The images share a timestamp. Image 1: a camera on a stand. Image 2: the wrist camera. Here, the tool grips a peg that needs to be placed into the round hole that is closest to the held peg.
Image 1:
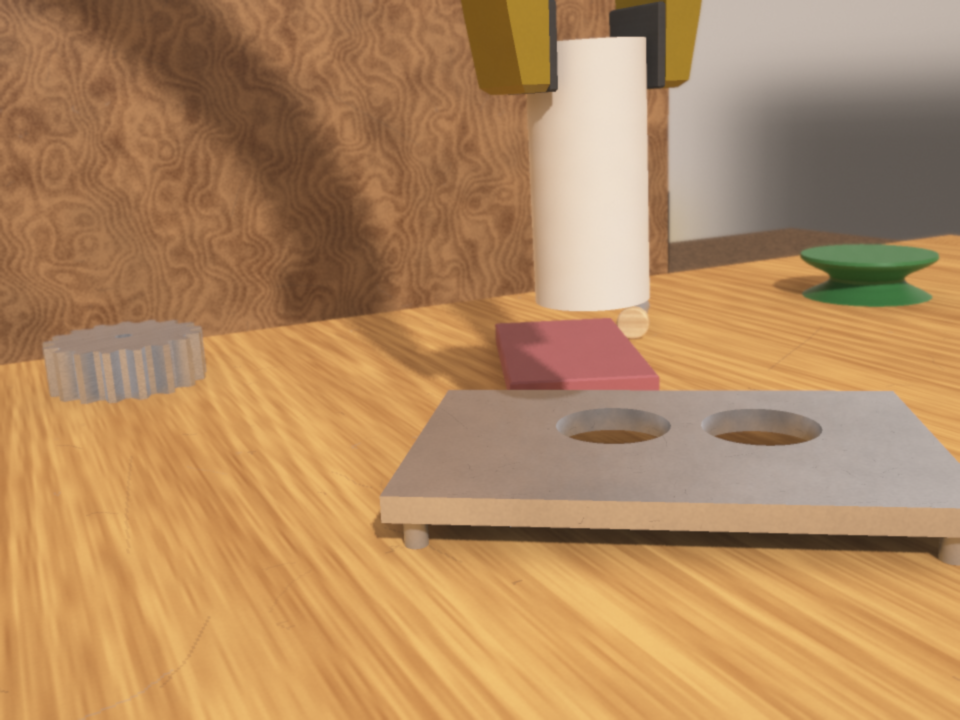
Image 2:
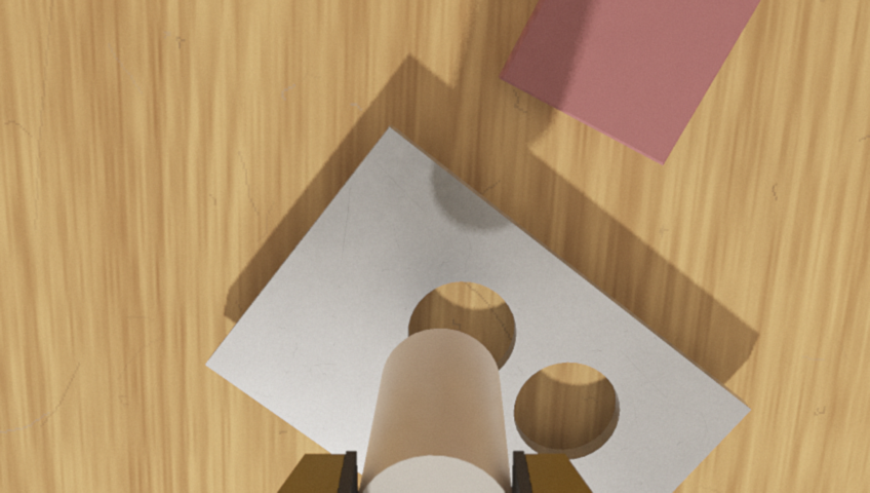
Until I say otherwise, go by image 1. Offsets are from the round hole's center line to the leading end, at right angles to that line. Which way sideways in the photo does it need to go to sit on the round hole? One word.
right

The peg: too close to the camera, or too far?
Too close

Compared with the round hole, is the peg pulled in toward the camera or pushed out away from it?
Pulled in

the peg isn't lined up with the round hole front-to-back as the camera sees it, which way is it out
forward, toward the camera
